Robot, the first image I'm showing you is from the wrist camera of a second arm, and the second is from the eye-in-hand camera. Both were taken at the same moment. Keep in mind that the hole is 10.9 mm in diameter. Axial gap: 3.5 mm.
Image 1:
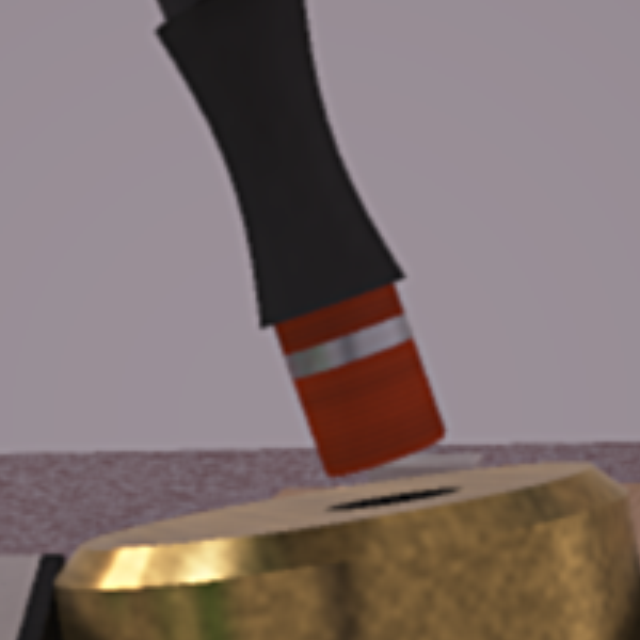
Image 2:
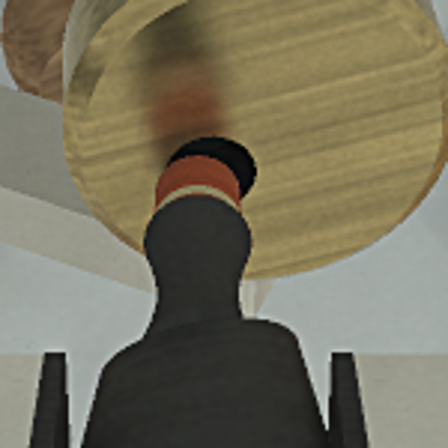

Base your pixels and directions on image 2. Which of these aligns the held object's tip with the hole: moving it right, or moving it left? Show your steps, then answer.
Tip at (197, 192), hole at (210, 174)
Gap along the axis ≈ 3.5 mm
Pushed straight in, it lands at (195, 174)
Its miss has a component of 15.0 px left
Scale that way ≈ 8.43 px/mm
Offset = 15.0 / 8.43 = 1.8 mm
Answer: right
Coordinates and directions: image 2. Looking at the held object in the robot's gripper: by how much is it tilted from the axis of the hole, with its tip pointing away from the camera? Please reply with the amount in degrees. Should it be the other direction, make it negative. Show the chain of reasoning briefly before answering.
If it were straight, the held object would be seen about 37° from end-on
It's seen about 27° from end-on
Its back end leans 37 - 27 = 10° closer to the camera, so its tip points farther from the camera
Answer: +10
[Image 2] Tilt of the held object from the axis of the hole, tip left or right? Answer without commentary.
right
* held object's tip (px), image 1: (386, 456)
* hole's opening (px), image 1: (393, 499)
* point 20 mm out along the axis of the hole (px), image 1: (352, 246)
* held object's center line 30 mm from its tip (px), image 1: (256, 85)
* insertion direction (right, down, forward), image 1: [0.16, 0.99, 0.01]
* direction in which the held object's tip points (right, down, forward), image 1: [0.33, 0.94, 0.07]
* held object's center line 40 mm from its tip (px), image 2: (198, 383)
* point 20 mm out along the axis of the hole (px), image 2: (224, 283)
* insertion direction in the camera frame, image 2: [-0.04, -0.61, 0.79]
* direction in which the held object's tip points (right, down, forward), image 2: [0.03, -0.46, 0.89]
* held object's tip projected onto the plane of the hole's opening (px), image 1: (394, 500)
